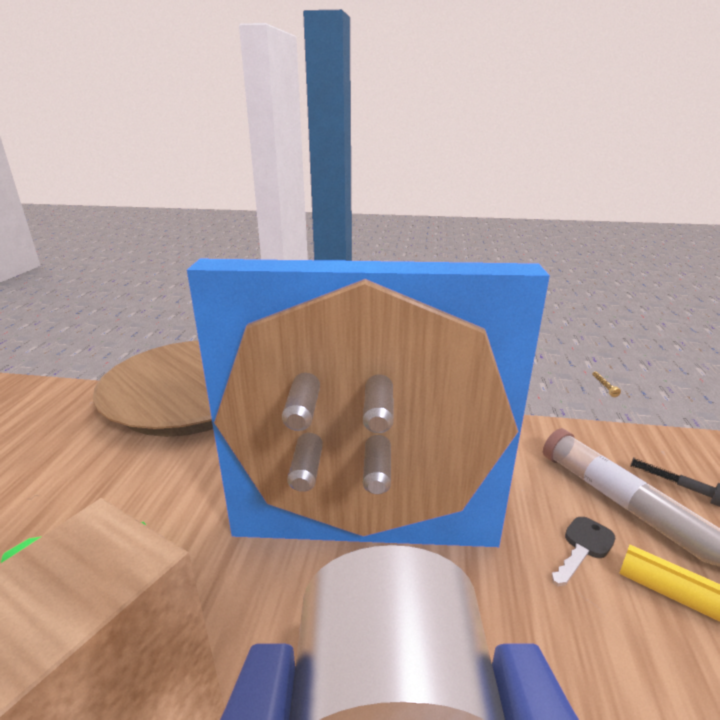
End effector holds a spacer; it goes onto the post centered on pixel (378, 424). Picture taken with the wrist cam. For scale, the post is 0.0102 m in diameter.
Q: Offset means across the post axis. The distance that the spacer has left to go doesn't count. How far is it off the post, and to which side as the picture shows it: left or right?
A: 3 mm to the right
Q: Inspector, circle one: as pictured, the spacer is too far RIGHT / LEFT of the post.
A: Right
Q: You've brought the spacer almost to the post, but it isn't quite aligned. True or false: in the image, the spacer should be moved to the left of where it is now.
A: True
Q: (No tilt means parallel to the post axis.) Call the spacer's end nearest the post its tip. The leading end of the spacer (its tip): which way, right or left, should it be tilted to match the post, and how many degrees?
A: Right, 3°
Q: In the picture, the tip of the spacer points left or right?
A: left
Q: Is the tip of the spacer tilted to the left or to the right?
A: The tip is tilted to the left.
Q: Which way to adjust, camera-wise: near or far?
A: Far.
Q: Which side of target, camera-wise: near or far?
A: Near.
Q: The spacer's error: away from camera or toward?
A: Toward the camera.
